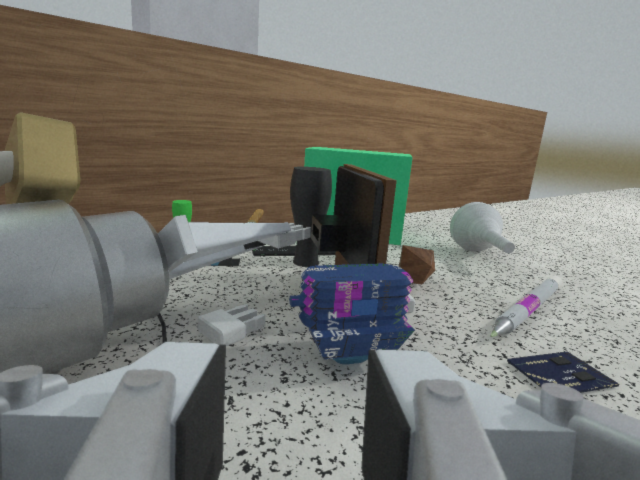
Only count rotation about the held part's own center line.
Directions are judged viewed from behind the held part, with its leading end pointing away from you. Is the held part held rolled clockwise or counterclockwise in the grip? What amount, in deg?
clockwise, 32 deg
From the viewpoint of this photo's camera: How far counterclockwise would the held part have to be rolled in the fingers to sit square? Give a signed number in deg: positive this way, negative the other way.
32
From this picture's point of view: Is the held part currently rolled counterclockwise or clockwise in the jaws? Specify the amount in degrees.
clockwise, 32 deg
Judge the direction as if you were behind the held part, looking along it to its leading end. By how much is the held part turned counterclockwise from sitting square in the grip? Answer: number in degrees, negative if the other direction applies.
-32
